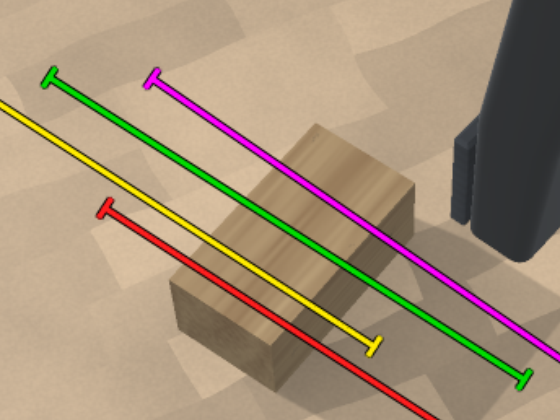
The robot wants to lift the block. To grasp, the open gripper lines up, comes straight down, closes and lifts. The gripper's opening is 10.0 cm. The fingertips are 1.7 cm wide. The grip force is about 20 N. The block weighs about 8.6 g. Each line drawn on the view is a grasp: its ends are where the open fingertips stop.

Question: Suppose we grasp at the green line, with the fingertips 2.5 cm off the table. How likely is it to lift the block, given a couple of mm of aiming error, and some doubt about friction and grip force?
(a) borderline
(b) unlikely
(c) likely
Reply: b
